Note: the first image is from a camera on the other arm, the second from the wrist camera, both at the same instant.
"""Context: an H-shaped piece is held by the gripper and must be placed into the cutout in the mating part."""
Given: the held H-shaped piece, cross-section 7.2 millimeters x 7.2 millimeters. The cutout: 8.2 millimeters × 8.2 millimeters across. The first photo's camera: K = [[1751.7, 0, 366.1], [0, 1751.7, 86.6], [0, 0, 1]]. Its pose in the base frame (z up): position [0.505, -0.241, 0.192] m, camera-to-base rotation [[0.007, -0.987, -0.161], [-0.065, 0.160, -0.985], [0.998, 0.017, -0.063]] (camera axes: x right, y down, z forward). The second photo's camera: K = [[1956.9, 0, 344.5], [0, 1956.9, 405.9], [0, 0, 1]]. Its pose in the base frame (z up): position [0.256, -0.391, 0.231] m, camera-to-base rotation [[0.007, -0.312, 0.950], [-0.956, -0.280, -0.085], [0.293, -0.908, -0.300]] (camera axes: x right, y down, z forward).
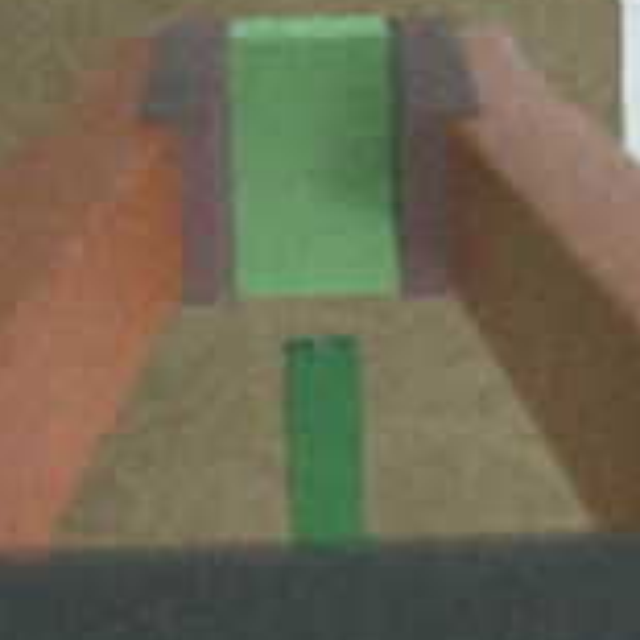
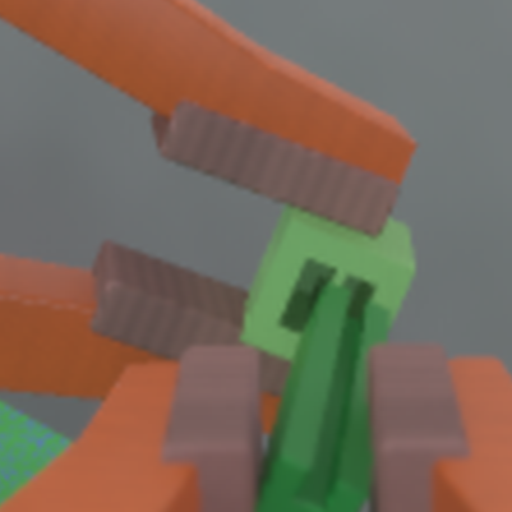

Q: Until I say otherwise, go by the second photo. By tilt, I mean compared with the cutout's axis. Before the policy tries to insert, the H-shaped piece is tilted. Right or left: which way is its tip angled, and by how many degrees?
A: Right, 3 degrees

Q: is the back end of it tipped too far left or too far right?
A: left

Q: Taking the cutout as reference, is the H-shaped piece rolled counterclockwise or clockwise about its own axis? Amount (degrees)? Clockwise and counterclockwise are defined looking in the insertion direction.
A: Clockwise, 3°

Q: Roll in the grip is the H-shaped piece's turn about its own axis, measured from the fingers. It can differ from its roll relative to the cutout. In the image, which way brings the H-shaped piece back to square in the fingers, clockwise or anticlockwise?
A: anticlockwise

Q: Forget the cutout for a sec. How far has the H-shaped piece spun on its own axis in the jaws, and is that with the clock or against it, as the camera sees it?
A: 26 degrees with the clock
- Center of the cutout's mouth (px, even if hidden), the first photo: [314, 274]
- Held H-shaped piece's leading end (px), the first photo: [321, 344]
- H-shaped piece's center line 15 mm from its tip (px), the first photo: [324, 492]
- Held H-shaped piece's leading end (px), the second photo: [344, 325]
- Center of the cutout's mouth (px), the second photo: [327, 305]
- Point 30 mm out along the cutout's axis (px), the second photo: [325, 382]
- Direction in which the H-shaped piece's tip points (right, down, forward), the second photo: [0.05, -0.27, 0.96]
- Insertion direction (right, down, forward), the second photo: [0.00, -0.29, 0.96]
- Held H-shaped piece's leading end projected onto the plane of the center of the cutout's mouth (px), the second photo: [344, 307]
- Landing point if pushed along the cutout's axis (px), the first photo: [319, 269]
